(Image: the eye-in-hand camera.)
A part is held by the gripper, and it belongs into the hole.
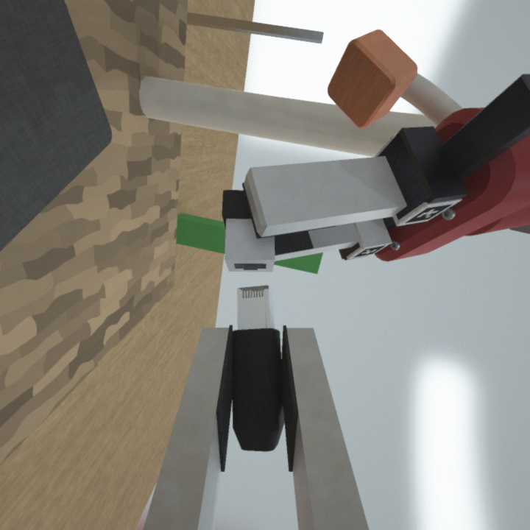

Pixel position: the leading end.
(255, 288)
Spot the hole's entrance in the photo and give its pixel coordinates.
(250, 266)
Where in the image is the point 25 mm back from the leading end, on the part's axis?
(257, 360)
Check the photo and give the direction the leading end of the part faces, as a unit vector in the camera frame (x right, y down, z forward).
[-0.04, -0.95, 0.30]
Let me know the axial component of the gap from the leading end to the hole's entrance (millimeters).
10 mm
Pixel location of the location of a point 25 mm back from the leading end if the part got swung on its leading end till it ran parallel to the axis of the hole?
(254, 360)
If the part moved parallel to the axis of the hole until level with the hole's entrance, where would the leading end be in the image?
(255, 263)
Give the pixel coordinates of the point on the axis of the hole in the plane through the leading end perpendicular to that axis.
(249, 290)
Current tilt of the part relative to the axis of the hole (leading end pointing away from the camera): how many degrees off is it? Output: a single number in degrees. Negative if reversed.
1
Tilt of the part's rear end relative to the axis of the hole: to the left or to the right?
right
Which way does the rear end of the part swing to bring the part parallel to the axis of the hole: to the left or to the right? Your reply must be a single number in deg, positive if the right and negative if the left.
-2
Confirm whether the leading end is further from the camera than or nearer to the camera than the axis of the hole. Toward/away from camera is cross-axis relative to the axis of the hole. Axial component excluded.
nearer
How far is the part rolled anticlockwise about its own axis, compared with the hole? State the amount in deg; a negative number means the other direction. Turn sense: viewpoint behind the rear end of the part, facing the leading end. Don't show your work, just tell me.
16
